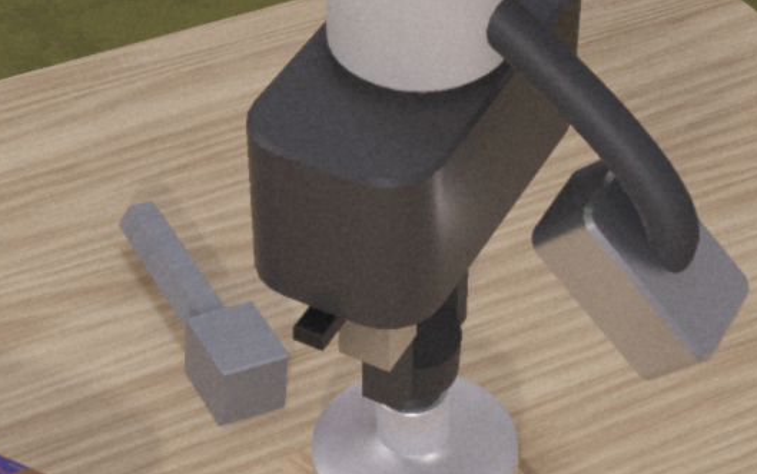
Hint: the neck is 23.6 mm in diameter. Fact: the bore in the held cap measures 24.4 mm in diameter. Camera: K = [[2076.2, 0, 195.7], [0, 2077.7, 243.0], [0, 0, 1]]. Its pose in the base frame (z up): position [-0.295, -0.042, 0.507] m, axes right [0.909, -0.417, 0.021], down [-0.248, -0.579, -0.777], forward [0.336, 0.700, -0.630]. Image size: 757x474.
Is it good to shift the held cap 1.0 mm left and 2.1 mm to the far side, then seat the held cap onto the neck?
Not yet. Swing the held cap's rear end 4 deg left and 8 deg to the far side, pivoting on its leading end. Then make that move, and slide it straight on.
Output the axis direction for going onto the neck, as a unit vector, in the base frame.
[0.13, 0.00, -0.99]
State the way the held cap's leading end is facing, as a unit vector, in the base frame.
[0.13, 0.15, -0.98]
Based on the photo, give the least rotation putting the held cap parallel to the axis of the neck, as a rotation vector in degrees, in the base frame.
[-9, 0, -1]
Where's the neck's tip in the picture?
(411, 388)
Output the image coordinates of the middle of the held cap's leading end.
(414, 364)
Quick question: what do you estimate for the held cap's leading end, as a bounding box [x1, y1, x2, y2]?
[369, 328, 458, 400]
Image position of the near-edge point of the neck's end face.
(412, 414)
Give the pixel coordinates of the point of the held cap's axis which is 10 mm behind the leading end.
(415, 344)
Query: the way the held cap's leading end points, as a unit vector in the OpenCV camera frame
[0.04, 0.64, 0.77]
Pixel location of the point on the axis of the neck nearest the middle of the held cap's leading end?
(410, 359)
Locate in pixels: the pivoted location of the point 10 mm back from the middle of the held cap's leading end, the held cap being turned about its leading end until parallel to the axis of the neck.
(413, 341)
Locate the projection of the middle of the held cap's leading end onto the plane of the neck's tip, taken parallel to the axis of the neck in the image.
(415, 392)
